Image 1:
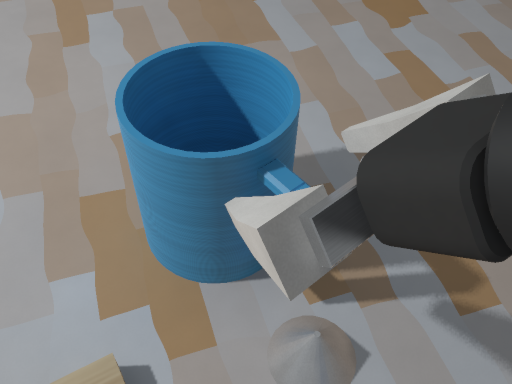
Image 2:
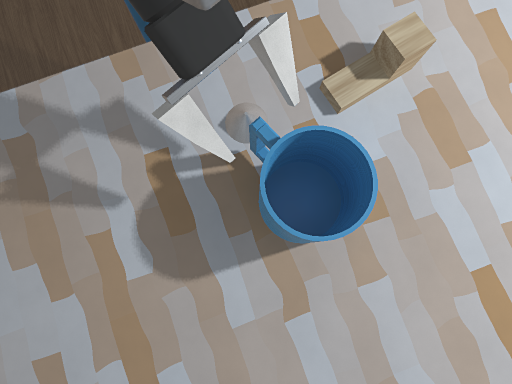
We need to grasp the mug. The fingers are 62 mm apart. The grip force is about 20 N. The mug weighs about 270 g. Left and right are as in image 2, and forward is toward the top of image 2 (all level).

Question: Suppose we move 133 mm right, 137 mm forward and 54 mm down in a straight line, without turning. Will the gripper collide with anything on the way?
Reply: Yes.
